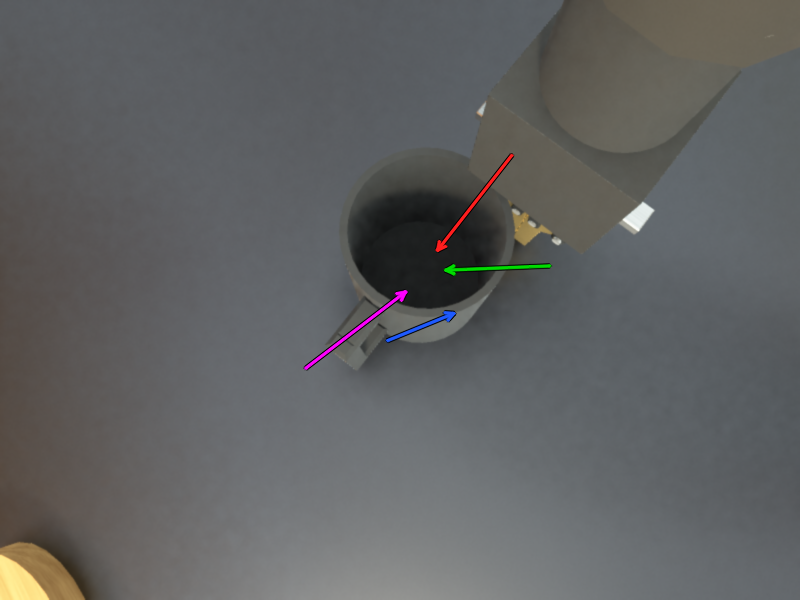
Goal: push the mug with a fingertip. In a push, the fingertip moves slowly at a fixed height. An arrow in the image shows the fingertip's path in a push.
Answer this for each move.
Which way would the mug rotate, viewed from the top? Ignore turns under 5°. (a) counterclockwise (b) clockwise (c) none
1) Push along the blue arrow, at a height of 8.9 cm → a
